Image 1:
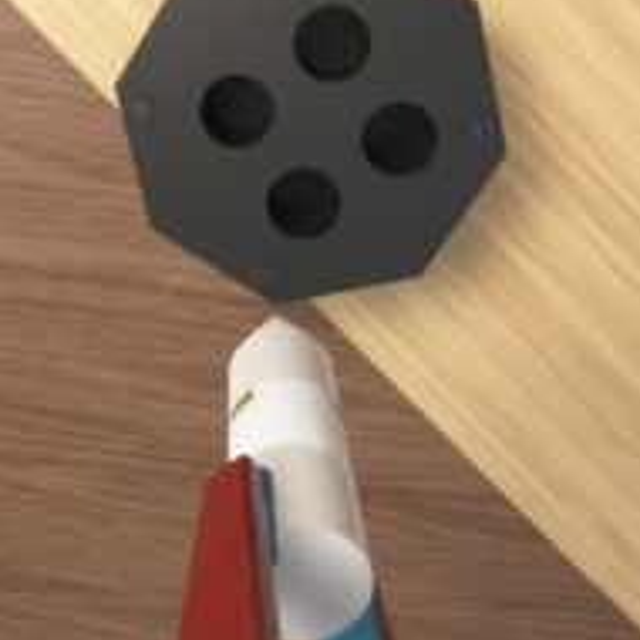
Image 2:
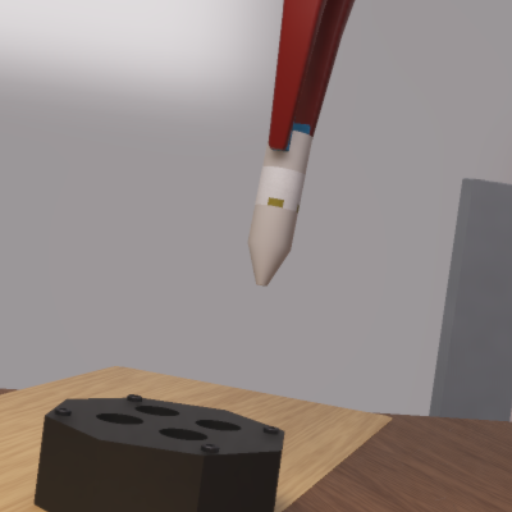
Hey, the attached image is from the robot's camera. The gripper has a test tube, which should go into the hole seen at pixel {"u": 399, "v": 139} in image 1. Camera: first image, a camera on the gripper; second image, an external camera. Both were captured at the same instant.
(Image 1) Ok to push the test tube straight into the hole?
Not yet. Swing the test tube's tail end 5° left and 7° up in the image, pivoting on its tip. Shift the test tube 29 mm right and 27 mm up in the image. Then push it straight in.
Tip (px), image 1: [277, 327]
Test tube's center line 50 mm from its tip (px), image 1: [292, 504]
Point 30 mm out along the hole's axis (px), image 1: [412, 164]
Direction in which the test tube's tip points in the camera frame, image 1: [0.00, -0.29, 0.96]
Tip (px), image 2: [261, 285]
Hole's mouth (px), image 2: [157, 410]
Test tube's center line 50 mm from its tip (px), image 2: [284, 168]
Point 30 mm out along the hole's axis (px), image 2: [166, 342]
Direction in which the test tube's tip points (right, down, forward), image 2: [-0.19, 0.98, -0.07]
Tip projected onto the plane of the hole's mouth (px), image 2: [242, 428]
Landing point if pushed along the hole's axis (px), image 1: [285, 236]
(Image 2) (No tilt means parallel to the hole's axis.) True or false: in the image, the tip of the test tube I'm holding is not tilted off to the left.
False
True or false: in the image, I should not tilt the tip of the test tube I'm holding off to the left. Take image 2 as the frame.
True
